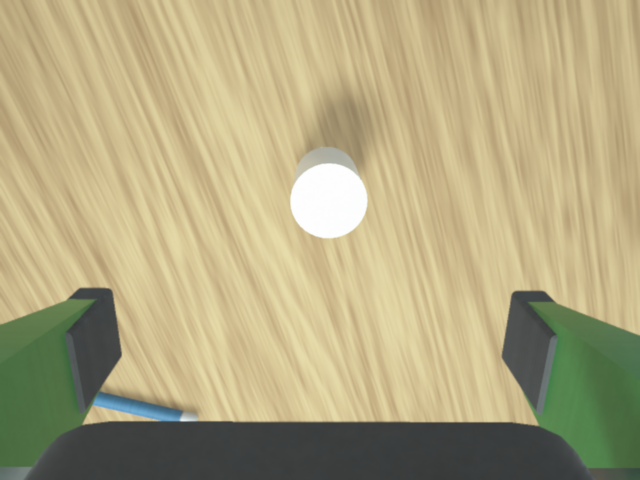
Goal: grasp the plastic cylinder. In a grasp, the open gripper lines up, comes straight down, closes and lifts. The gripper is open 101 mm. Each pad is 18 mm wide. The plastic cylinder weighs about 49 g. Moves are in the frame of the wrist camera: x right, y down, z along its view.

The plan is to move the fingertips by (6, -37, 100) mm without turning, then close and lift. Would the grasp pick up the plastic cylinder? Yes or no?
No

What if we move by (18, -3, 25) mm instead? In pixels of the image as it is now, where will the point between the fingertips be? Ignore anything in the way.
(371, 301)

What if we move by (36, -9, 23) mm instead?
(430, 281)

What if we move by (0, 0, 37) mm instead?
(314, 305)

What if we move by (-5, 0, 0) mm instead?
(292, 324)

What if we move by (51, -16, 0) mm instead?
(509, 263)

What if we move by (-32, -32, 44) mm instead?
(224, 213)

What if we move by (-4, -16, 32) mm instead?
(302, 258)
